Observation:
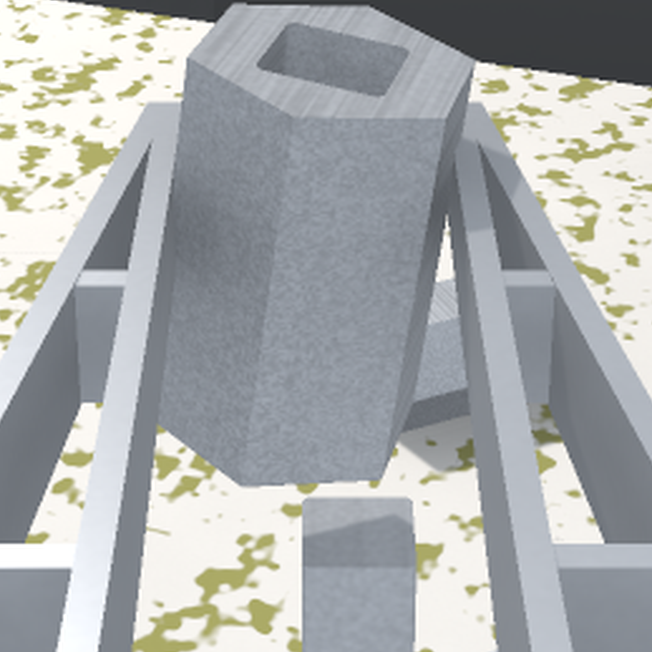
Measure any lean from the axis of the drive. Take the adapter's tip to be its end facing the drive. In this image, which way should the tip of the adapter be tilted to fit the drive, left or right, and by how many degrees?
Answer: Right, 7.6 degrees

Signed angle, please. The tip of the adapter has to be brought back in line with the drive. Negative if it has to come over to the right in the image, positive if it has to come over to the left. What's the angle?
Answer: -7.6°

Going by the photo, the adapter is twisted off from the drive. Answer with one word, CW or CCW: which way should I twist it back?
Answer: CCW

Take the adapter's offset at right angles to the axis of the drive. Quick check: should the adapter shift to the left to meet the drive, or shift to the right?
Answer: It should shift to the right.

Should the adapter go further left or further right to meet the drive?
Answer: right

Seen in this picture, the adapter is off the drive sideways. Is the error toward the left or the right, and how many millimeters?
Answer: Toward the left, 6 mm
